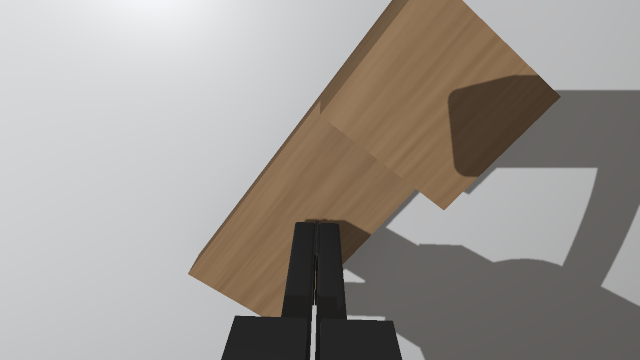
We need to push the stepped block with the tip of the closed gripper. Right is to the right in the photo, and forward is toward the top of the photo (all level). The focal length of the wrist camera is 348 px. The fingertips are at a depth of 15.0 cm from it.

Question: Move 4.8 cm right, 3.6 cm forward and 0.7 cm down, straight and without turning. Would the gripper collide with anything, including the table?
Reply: Yes

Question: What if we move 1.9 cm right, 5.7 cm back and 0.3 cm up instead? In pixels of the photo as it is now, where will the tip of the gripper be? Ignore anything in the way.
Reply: (357, 348)

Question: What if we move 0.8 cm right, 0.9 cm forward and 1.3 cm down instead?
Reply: (335, 211)

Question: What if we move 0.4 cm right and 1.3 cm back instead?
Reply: (325, 269)

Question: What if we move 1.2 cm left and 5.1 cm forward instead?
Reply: (283, 128)

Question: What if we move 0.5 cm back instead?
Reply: (316, 255)
